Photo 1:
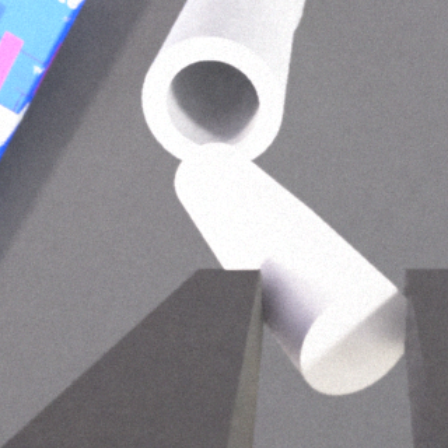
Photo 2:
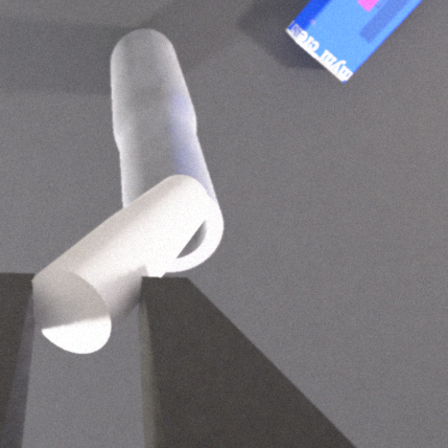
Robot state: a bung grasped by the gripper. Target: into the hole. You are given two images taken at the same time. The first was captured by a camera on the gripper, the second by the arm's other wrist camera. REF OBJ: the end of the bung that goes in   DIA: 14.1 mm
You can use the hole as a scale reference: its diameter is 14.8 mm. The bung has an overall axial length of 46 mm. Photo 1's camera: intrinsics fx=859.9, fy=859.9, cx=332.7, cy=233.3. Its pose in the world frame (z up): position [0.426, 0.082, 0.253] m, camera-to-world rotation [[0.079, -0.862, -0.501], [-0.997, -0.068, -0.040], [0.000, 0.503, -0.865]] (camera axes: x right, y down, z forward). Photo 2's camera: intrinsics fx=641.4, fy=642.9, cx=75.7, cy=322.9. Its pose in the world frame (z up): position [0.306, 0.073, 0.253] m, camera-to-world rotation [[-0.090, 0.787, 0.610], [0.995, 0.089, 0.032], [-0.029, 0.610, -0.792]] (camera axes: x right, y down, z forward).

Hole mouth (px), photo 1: [212, 105]
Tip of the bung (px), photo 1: [211, 177]
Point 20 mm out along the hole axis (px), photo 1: [194, 160]
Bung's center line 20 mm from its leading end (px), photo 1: [265, 237]
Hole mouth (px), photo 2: [173, 230]
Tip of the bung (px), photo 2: [182, 201]
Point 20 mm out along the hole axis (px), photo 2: [182, 281]
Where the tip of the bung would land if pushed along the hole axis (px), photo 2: [179, 189]
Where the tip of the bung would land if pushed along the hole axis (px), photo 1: [215, 162]

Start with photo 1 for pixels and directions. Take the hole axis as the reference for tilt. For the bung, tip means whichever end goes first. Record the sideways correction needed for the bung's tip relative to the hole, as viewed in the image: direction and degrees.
Right, 27°

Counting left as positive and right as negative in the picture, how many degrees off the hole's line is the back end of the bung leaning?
-27°

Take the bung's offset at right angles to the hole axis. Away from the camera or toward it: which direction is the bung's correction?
Toward the camera.

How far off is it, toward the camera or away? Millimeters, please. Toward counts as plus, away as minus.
-9.4 mm

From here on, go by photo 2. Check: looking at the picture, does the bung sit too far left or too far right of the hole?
Too far right

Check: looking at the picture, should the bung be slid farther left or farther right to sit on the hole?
Farther left
